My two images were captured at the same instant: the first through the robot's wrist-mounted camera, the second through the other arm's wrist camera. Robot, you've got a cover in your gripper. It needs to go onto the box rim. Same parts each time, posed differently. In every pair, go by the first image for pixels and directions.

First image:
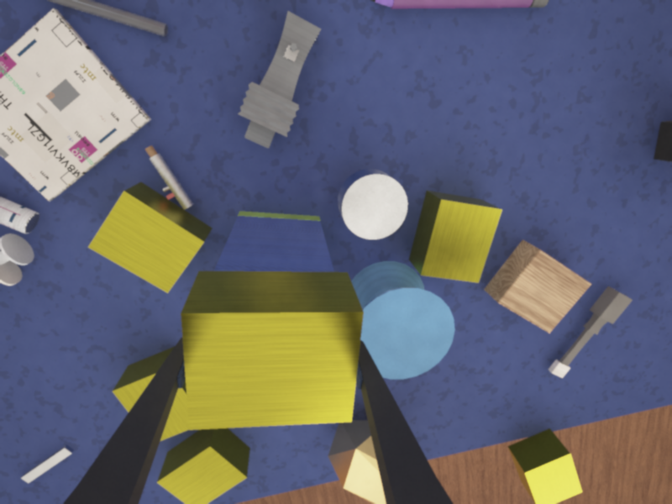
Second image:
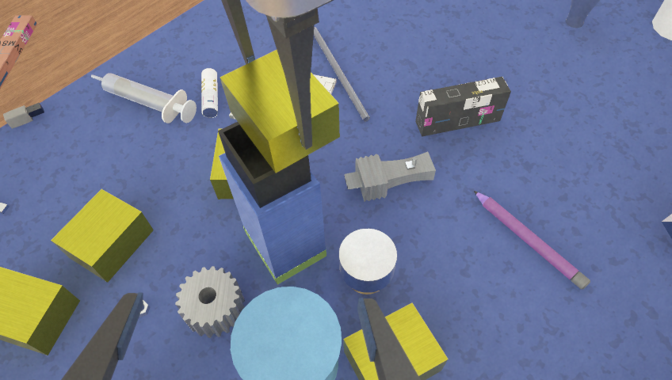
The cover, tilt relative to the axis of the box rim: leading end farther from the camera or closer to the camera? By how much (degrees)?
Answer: Closer, 1°
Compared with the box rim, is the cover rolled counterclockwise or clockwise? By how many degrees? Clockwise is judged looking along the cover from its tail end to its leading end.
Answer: Counterclockwise, 2°
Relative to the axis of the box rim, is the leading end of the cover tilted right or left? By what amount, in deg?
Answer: Left, 2°
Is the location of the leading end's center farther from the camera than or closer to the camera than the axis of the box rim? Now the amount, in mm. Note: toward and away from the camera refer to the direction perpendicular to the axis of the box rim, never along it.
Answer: Closer, 14.7 mm
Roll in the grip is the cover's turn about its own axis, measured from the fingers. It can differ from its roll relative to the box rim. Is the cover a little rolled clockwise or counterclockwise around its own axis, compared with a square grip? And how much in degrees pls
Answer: Counterclockwise, 2°
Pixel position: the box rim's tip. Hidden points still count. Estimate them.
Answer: (271, 346)
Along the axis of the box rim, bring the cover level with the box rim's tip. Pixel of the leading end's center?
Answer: (274, 313)

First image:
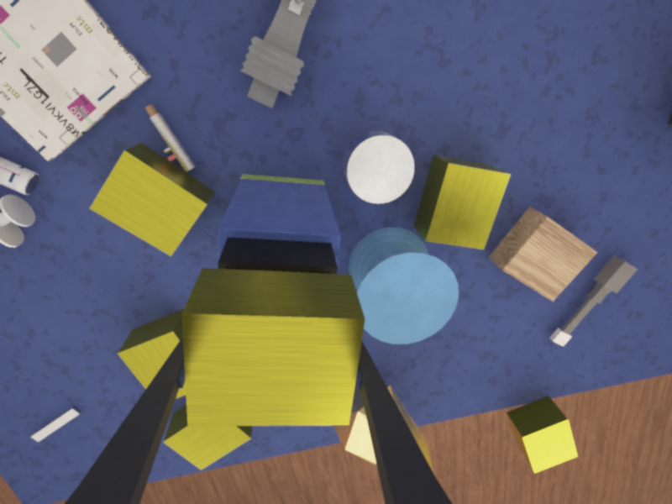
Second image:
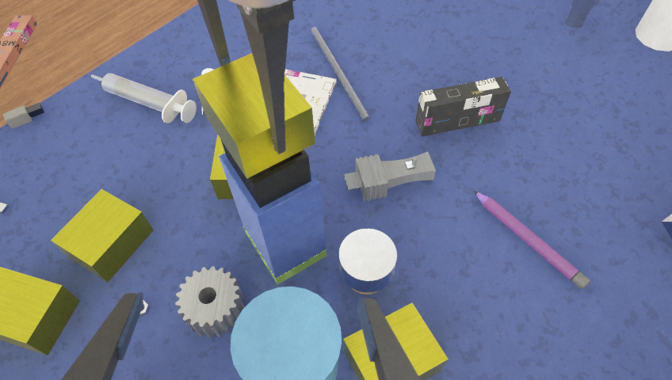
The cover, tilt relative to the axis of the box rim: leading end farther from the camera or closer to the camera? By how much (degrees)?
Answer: 0°
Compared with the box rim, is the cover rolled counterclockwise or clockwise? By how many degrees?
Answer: 0°
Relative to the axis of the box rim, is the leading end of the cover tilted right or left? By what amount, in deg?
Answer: 0°
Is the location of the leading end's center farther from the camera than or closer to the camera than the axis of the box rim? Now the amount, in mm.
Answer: 0.0 mm
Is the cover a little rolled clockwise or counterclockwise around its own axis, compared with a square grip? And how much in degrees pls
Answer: 0°
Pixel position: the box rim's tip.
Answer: (276, 304)
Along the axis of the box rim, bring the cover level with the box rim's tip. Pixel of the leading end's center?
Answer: (276, 304)

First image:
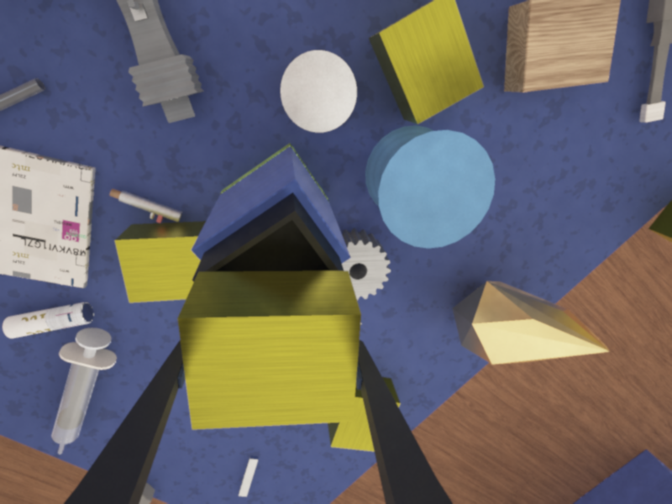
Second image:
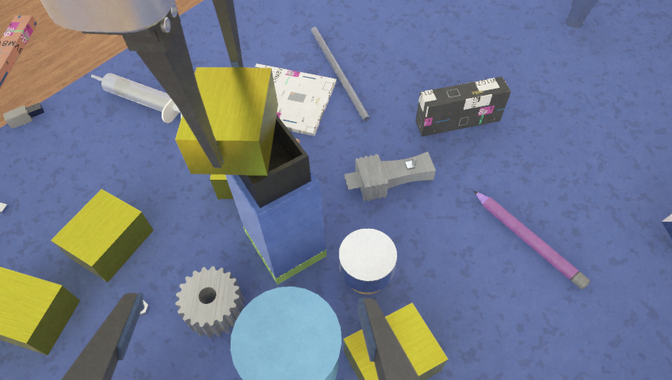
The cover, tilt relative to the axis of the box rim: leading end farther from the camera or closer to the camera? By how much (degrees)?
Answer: Closer, 1°
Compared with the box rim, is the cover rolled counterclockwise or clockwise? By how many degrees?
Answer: Clockwise, 35°
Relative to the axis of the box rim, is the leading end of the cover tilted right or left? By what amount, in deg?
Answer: Right, 1°
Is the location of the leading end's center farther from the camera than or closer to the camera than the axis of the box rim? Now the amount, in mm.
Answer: Farther, 13.4 mm
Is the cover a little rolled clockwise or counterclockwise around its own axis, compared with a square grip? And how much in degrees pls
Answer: Counterclockwise, 3°
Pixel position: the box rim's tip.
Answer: (272, 281)
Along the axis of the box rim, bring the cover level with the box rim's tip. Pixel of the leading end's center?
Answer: (276, 313)
